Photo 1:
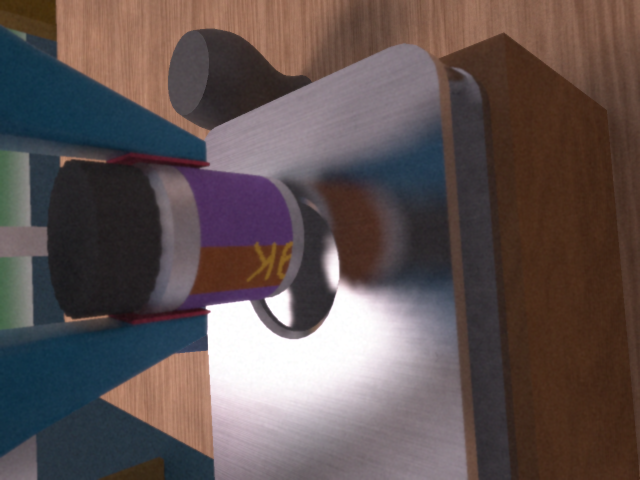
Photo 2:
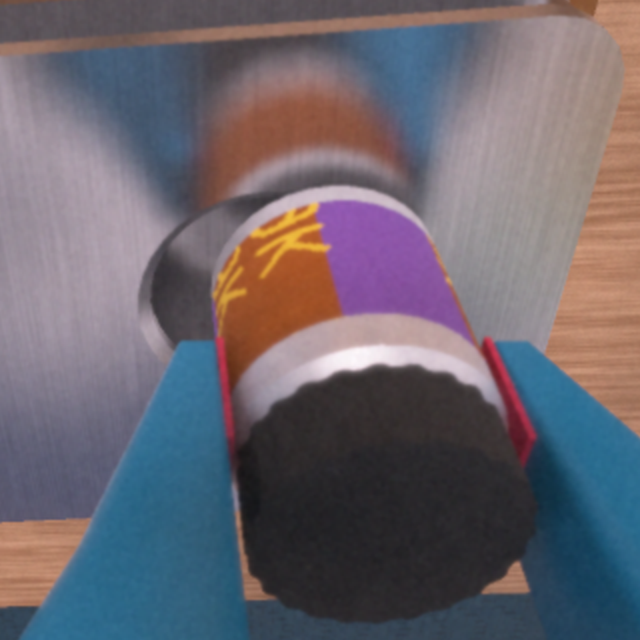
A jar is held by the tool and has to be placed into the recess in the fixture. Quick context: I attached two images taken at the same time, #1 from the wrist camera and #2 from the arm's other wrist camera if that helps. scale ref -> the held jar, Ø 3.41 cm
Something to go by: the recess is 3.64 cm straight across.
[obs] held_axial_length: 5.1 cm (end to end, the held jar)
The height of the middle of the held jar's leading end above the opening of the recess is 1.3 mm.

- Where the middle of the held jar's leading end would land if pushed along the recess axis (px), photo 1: (271, 237)
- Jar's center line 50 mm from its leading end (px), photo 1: (76, 239)
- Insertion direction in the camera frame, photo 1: [0.71, -0.01, 0.71]
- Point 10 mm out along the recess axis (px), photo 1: (256, 268)
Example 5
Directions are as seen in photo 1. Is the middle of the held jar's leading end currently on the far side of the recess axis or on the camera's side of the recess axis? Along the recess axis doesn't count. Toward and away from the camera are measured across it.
Far side
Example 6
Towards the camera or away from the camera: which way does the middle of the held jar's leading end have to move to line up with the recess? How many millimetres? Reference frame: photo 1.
Towards, 5.5 mm
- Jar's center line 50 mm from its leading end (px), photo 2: (385, 531)
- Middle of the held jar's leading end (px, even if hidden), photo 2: (320, 278)
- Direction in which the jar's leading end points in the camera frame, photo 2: [0.00, -0.67, 0.74]
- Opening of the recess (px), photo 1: (285, 266)
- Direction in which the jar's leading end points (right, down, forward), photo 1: [0.71, -0.01, 0.71]
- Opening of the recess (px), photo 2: (264, 304)
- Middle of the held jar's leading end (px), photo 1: (268, 237)
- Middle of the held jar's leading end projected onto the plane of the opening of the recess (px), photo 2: (319, 273)
